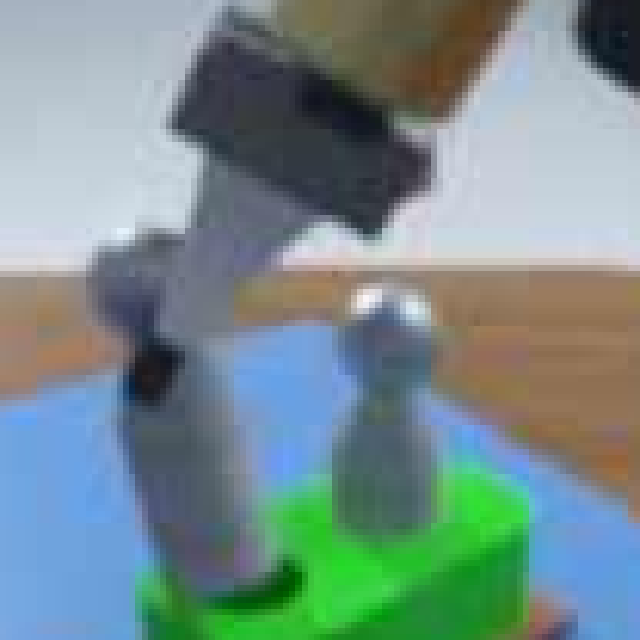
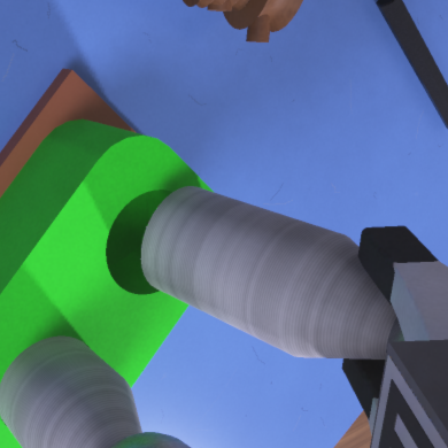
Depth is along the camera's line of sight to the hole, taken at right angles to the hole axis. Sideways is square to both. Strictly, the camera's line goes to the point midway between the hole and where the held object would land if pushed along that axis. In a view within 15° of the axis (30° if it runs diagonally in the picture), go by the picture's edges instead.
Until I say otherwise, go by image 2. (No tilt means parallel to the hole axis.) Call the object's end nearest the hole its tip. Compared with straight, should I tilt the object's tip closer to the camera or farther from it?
Farther from the camera.
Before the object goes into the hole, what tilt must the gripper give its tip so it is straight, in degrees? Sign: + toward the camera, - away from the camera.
-13°
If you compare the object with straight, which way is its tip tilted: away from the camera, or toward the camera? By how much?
Toward the camera, 13 degrees
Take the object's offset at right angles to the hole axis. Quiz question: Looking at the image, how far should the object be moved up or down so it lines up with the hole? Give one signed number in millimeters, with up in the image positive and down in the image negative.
-3.2 mm
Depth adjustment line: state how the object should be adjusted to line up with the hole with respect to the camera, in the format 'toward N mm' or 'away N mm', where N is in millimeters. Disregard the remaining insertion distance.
toward 3.1 mm
